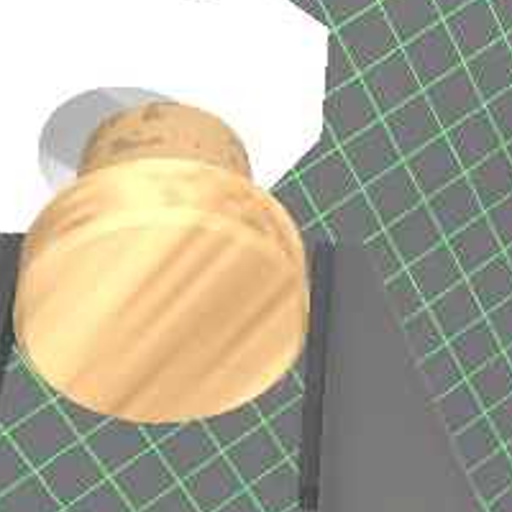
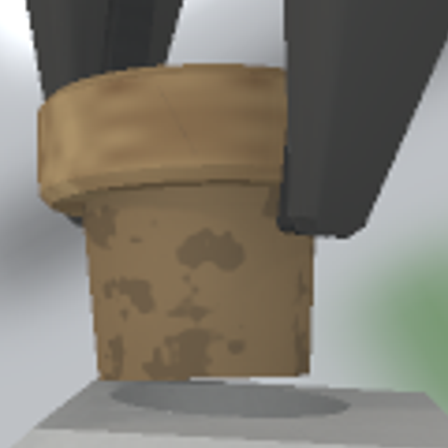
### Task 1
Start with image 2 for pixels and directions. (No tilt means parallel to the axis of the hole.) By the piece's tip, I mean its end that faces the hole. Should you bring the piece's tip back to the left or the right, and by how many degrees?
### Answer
The left, 4.4°

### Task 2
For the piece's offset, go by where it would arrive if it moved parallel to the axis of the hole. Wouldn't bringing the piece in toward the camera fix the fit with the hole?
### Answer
Yes

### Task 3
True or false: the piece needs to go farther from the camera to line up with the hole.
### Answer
False

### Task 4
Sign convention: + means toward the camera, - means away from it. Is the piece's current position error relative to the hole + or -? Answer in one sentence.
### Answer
The error is -.

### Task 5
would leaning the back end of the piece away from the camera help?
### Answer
no

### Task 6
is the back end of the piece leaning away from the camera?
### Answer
yes

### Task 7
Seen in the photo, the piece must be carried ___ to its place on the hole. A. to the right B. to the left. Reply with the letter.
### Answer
A

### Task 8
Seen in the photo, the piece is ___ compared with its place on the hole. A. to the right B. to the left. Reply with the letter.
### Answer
B
